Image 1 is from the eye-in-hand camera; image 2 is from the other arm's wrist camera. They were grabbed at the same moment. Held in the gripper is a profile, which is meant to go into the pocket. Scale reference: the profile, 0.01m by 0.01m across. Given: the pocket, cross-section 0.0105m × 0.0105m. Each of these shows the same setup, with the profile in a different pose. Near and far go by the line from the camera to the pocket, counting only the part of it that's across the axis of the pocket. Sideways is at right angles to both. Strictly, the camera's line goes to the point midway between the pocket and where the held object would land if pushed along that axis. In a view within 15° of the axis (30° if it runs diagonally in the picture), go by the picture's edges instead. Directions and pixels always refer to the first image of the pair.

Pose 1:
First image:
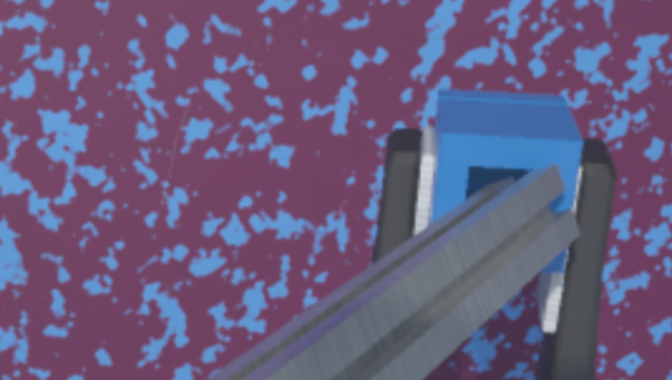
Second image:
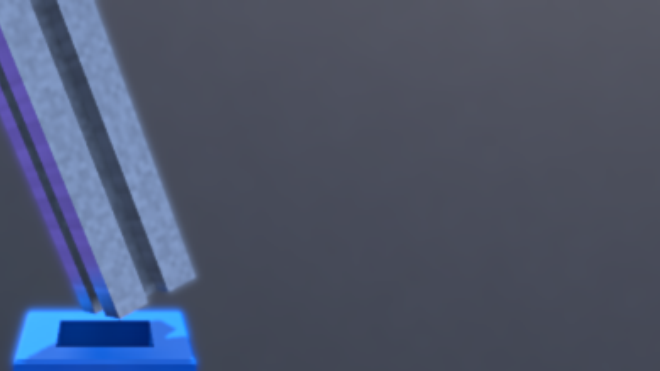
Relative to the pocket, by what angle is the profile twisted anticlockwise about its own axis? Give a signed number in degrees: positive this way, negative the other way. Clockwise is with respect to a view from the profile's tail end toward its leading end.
26
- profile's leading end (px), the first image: (533, 209)
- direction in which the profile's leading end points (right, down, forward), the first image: [0.51, -0.37, 0.78]

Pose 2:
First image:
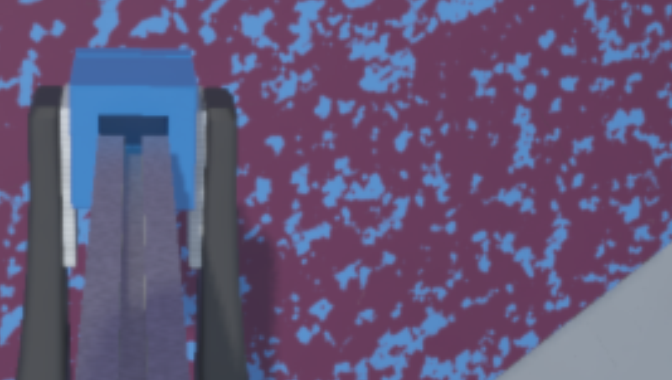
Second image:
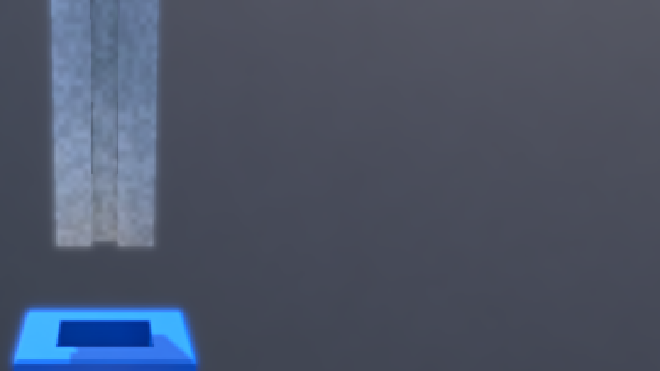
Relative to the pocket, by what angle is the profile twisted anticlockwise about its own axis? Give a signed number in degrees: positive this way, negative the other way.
0
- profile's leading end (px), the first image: (133, 170)
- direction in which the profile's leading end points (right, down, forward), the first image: [-0.03, -0.45, 0.89]

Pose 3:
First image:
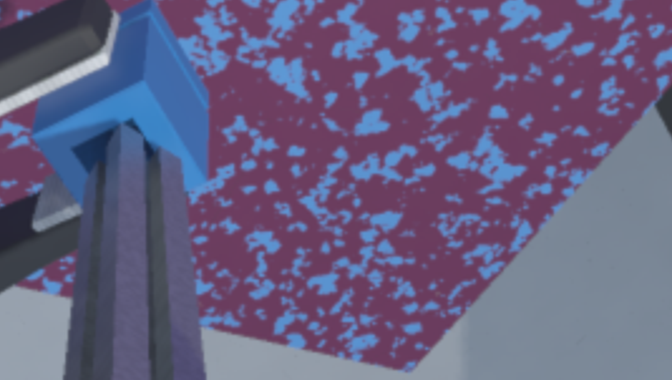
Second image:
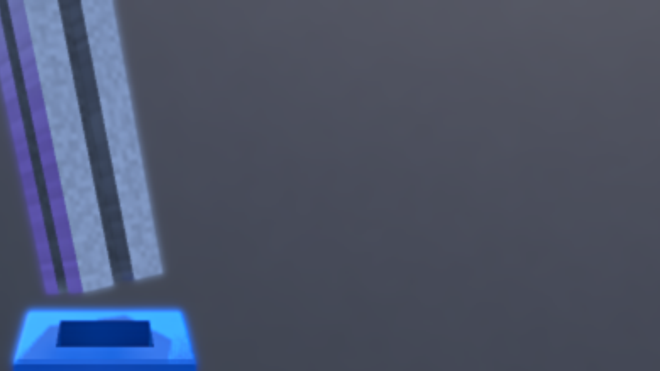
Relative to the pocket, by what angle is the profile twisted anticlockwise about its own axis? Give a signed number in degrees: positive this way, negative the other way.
29
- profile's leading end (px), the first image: (133, 170)
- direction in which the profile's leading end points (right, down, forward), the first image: [-0.03, -0.45, 0.89]

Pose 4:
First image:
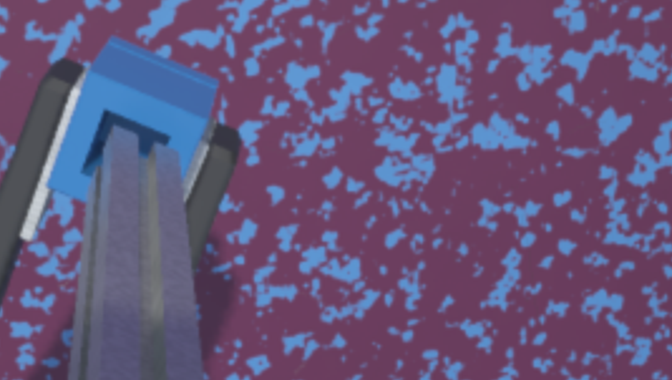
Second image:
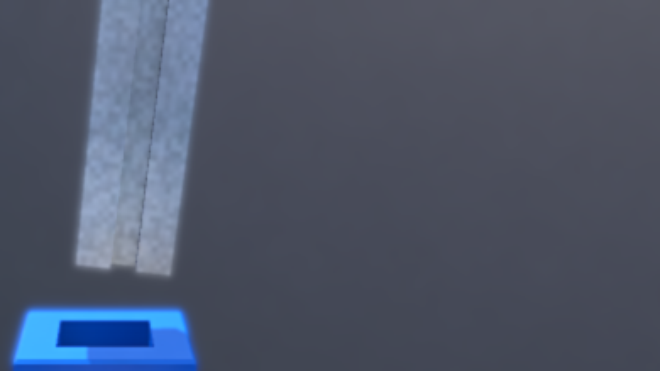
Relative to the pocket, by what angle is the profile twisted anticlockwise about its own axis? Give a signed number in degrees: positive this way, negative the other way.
-1
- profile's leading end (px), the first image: (133, 170)
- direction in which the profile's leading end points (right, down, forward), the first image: [-0.03, -0.45, 0.89]

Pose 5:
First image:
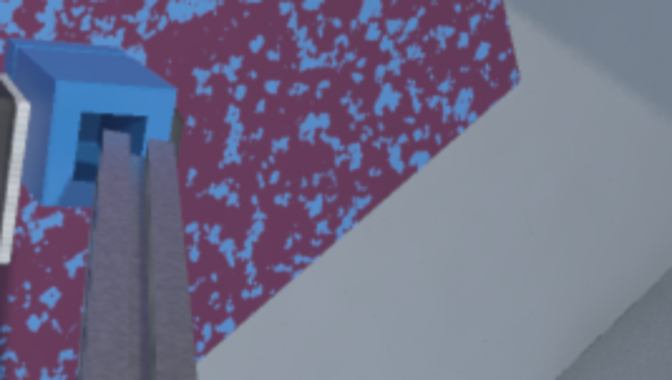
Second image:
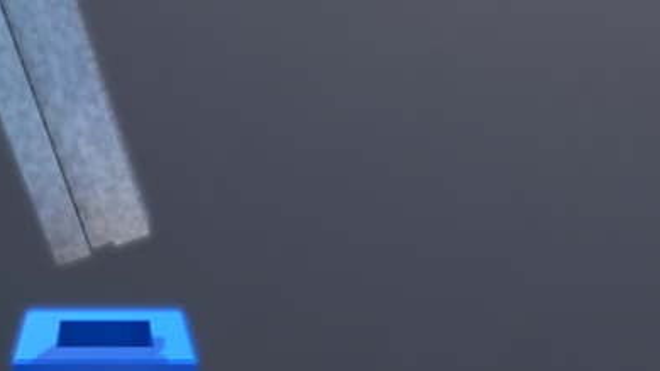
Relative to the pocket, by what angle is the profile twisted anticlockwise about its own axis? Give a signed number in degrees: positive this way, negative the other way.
-2
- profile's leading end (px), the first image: (133, 170)
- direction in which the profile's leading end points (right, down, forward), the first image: [-0.03, -0.45, 0.89]
